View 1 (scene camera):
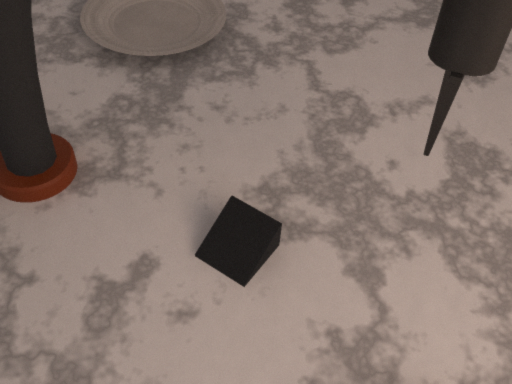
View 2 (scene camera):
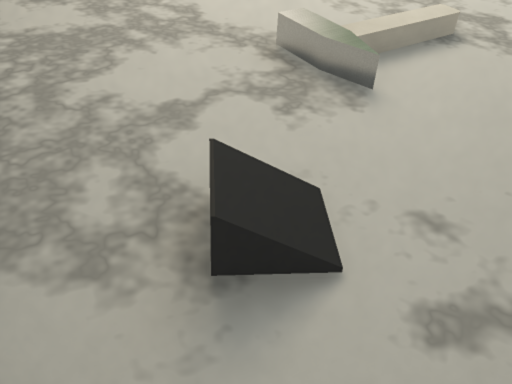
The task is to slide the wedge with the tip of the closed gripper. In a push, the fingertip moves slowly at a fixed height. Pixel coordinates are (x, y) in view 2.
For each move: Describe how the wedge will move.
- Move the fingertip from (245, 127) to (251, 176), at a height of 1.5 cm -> It slides along with almost no turn.
